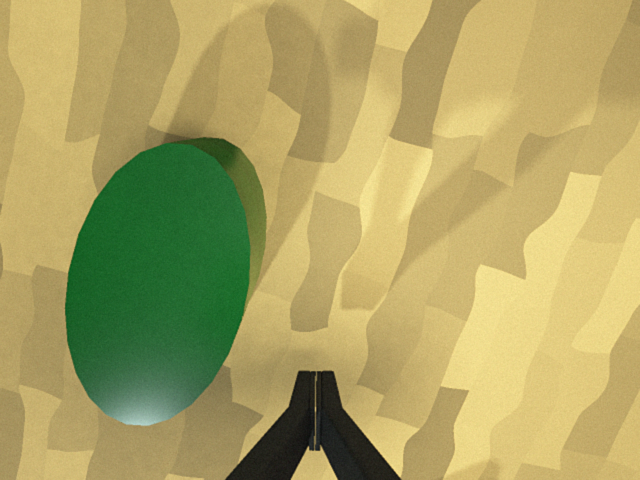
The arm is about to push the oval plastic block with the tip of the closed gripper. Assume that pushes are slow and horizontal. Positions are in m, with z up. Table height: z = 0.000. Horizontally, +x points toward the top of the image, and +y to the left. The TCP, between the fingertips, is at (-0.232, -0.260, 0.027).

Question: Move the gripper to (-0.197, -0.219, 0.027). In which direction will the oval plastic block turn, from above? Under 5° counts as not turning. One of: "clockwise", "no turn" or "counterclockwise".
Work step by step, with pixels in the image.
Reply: The push goes from (315, 390) to (191, 296).
In the image, it goes mostly left.
The center of mass is at (177, 273). Projected to the push's height, it's at (171, 280).
The push's line passes through the center of mass.
Pushing left, through the center of mass, slides it with almost no turn.
Answer: no turn

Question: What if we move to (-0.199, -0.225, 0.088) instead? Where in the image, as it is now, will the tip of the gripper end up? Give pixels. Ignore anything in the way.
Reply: (138, 417)

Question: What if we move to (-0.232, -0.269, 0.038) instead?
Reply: (343, 409)

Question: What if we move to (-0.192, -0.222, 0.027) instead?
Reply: (198, 280)
